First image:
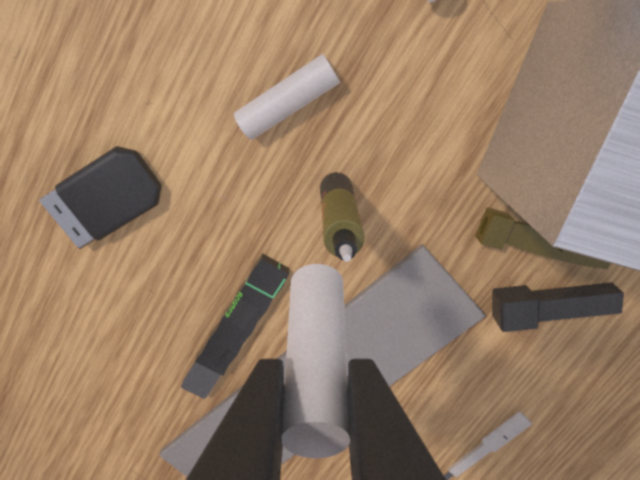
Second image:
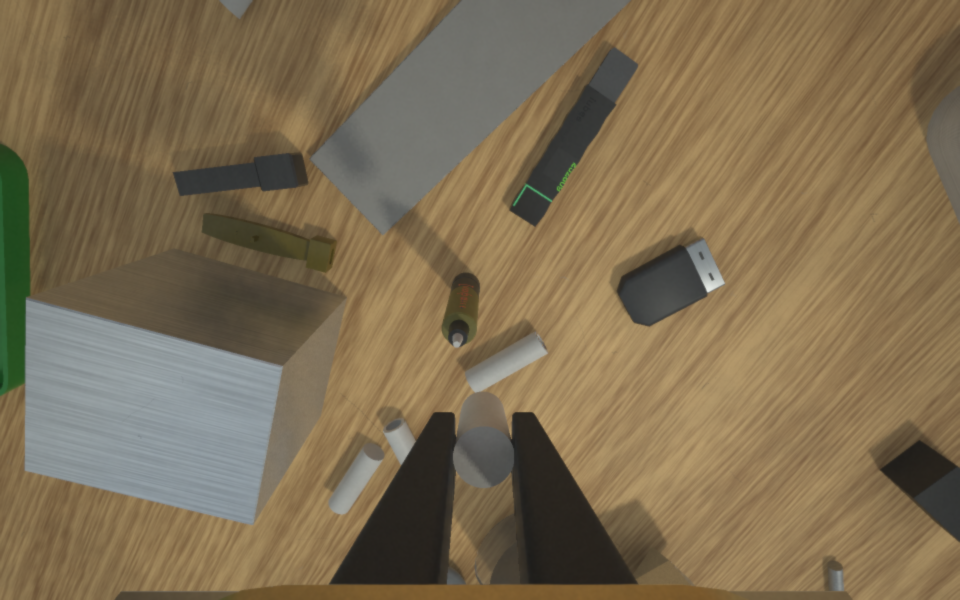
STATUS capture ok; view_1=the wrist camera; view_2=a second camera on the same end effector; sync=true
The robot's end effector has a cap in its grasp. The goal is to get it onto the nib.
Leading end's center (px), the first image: (317, 282)

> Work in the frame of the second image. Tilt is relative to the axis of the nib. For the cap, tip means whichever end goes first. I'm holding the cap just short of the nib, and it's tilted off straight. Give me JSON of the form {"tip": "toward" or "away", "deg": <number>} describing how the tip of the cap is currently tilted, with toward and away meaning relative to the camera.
{"tip": "away", "deg": 18}

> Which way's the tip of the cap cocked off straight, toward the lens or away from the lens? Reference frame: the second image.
Away
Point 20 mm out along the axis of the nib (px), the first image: (351, 285)
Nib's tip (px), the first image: (347, 258)
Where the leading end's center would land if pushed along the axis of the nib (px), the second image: (483, 365)
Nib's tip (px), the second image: (456, 344)
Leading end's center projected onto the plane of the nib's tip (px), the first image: (315, 234)

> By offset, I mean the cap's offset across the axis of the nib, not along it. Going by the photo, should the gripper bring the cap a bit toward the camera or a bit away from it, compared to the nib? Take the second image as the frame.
A bit toward the camera, 7.6 mm.

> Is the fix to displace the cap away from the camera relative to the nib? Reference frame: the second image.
No
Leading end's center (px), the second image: (482, 413)
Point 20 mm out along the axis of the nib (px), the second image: (452, 367)
